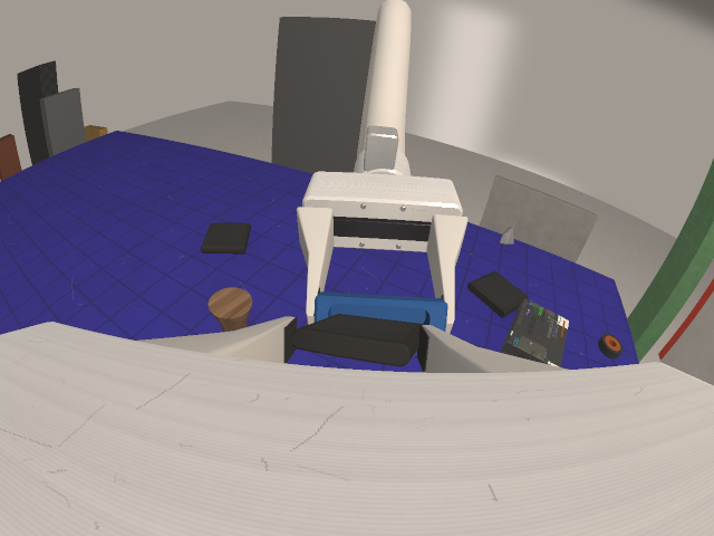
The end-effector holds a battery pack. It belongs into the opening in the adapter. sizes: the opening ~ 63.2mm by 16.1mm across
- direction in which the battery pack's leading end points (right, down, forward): [0.34, -0.02, 0.94]
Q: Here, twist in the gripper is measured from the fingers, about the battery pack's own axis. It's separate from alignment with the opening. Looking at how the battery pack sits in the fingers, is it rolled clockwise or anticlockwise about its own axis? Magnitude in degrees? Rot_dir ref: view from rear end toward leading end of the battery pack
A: 0.3° clockwise
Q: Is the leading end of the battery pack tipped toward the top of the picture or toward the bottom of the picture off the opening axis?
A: down
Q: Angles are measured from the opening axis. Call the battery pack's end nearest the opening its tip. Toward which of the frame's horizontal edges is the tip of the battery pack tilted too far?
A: Toward the bottom edge
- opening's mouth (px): (379, 318)
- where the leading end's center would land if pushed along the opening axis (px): (378, 323)
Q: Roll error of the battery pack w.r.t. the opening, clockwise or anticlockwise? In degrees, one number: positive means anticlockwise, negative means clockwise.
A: 0.0
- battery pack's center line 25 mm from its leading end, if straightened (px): (380, 338)
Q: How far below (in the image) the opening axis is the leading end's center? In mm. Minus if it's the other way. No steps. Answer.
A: 3.0
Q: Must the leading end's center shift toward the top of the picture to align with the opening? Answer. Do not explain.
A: yes
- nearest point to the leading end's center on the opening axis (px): (379, 321)
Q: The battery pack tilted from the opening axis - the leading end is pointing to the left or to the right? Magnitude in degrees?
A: 17.7° right
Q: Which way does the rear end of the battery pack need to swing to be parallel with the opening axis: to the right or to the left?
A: right
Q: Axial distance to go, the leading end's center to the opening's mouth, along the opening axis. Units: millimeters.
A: Unclear from nearly end-on: about 6 to 28 mm. A side view would settle it.
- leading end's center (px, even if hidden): (378, 326)
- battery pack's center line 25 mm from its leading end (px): (365, 335)
